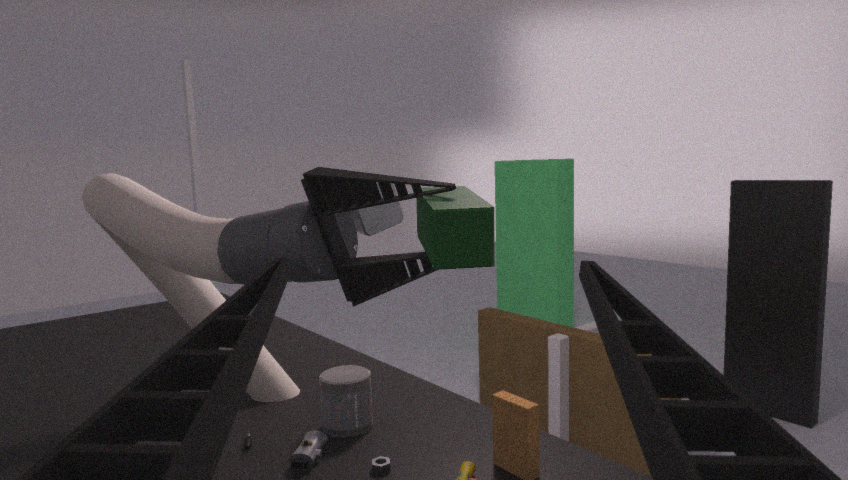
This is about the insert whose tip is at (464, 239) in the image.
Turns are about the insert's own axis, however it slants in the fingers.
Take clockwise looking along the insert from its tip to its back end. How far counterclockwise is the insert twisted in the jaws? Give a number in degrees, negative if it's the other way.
-17
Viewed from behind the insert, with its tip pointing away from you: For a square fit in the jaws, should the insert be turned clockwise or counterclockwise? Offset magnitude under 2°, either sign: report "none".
clockwise
